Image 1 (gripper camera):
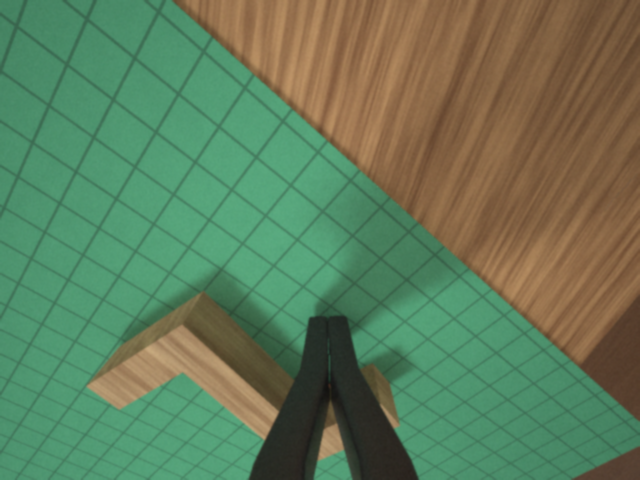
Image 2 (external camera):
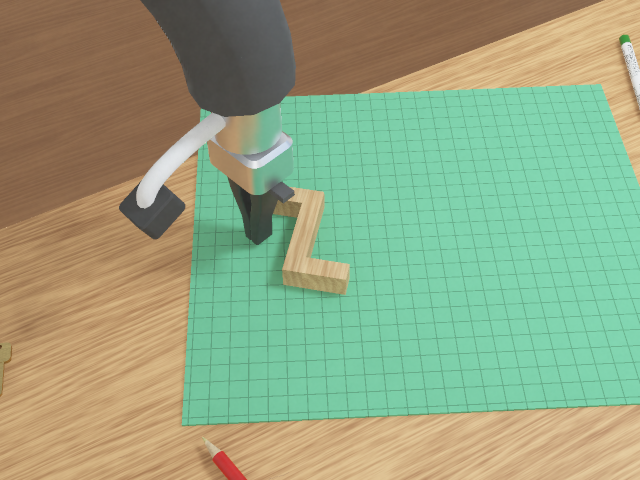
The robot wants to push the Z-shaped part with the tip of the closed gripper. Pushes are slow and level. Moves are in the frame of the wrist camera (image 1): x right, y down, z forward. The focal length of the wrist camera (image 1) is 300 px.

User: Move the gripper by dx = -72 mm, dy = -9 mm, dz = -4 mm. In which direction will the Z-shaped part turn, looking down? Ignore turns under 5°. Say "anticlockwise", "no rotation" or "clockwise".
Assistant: anticlockwise
